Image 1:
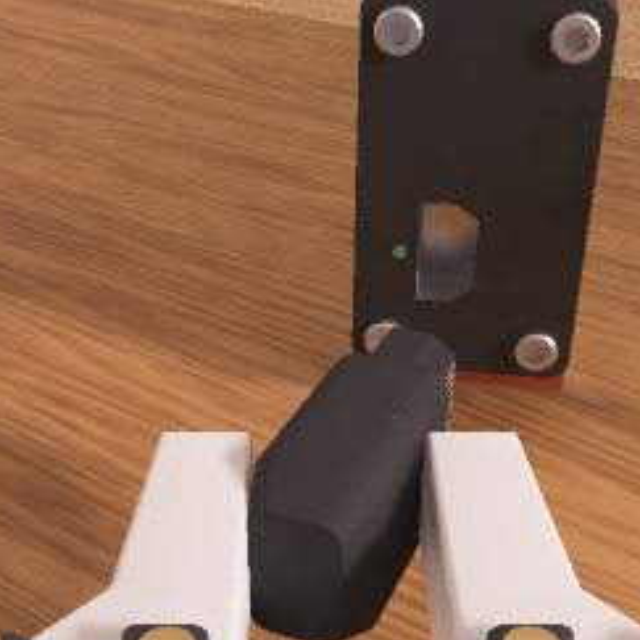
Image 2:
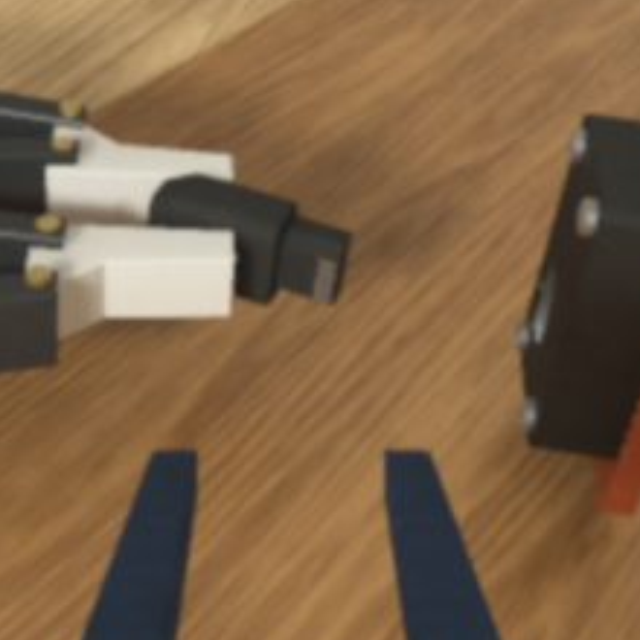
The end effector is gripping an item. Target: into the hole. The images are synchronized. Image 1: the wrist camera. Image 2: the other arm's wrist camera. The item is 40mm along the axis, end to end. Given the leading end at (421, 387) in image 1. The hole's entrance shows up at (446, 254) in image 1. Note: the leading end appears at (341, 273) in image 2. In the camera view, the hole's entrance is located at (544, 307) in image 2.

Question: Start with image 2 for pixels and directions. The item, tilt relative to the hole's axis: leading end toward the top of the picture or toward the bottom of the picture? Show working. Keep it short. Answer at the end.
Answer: Leading end at (341, 273)
30 mm back along its center line: (203, 230)
If it were straight, that would be at (193, 251)
The difference has a component of 22.6 px toward the top of the picture
At about 4.93 px/mm, that's 22.6 / 4.93 = 4.6 mm
Its tail end leans asin(4.6 / 30) = 9° that way, so its leading end points toward the bottom of the picture
=> down
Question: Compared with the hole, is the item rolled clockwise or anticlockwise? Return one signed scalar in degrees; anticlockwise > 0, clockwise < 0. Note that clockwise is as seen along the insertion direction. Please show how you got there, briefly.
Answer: Across its leading end, its midline runs from (336, 302) to (346, 243)
Matched to the hole, that would run from (336, 302) to (346, 243)
So it's rolled about 0°
=> 0
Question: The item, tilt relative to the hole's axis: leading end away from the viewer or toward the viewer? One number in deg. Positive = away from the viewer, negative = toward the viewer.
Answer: -10
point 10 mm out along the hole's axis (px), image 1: (442, 282)
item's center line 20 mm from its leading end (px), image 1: (365, 471)
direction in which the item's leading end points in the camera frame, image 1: [0.38, -0.51, 0.77]
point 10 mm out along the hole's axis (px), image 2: (494, 300)
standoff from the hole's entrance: 40.9 mm
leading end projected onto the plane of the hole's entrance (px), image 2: (544, 303)
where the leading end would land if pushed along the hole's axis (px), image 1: (442, 251)
